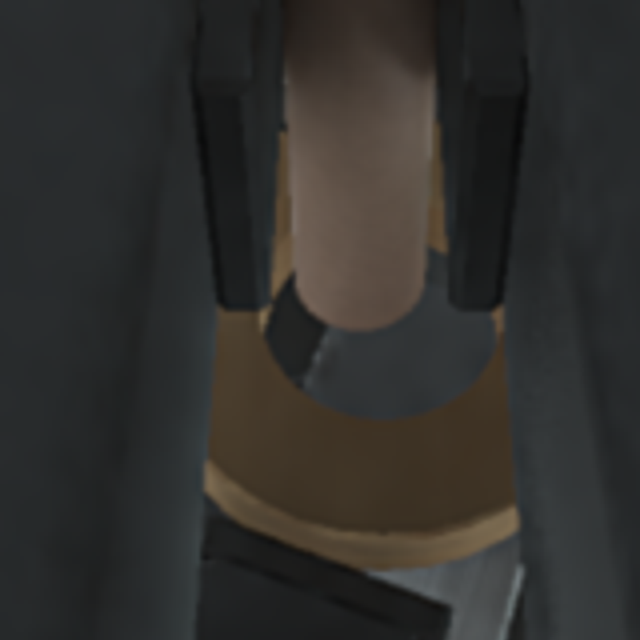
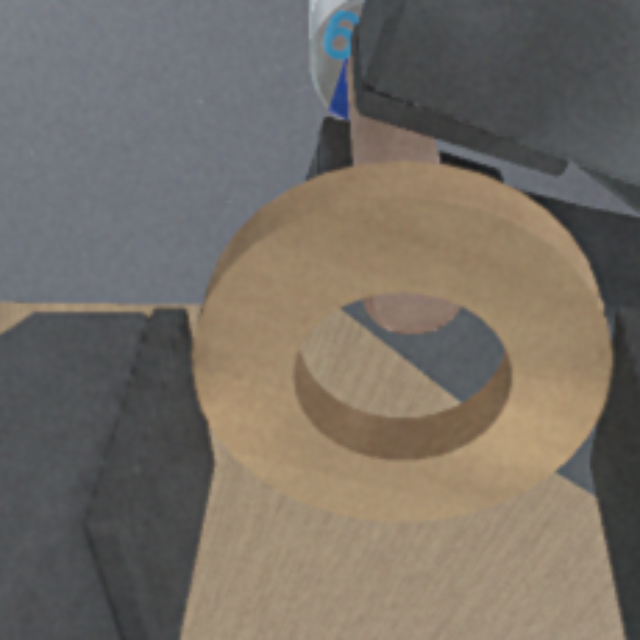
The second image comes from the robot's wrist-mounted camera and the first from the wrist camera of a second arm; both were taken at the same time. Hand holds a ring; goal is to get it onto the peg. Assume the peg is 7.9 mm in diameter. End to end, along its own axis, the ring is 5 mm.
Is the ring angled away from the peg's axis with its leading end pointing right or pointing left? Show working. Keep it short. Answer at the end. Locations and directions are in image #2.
Leading end at (402, 340)
10 mm back along its center line: (403, 432)
If it were straight, that would be at (414, 435)
The difference has a component of 10.5 px left
At about 14.92 px/mm, that's 10.5 / 14.92 = 0.7 mm
Its tail end leans asin(0.7 / 10) = 4° that way, so its leading end points right
So: Right

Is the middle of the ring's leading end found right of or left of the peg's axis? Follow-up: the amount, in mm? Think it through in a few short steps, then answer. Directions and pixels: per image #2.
Leading end at (402, 340), peg at (415, 300)
Gap along the axis ≈ 3.5 mm
Pushed straight on, it lands at (399, 311)
Its miss has a component of 16.9 px left
Scale that way ≈ 13.02 px/mm
Offset = 16.9 / 13.02 = 1.3 mm
So: 1.3 mm left

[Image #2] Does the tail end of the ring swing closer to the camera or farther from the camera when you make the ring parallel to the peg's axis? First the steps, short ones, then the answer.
If it were straight, the ring would be seen about 40° from end-on
It's seen about 38° from end-on
Its tail end leans 40 - 38 = 2° closer to the camera, so its leading end points farther from the camera
So: Farther

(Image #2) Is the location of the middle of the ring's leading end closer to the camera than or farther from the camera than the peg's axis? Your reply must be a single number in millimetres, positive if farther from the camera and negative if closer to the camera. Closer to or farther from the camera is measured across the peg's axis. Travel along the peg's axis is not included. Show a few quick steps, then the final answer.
Image #2: leading end at (402, 340), peg at (415, 300)
Image #1: leading end at (381, 301), peg at (360, 279)
Let g be the gap along the axis, d the offset away from image #2's camera, and s the offset to the right in image #2
s ≈ -1.3 mm
In image #2 it looks 2.8 mm out along the axis: 0.61 g + 0.79 d + 0.01 s = 2.8
In image #1 it looks 1.4 mm across the axis (right is positive): 0.9 d - 0.44 s = 1.4
Solving: g = 3.4 mm, d = 0.9 mm
So: 0.9
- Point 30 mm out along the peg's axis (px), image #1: (360, 508)
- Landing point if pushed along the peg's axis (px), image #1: (382, 269)
